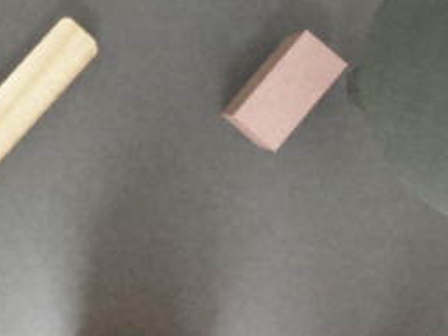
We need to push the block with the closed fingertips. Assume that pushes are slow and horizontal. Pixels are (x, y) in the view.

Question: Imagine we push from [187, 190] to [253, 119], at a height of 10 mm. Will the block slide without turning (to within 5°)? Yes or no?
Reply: Yes
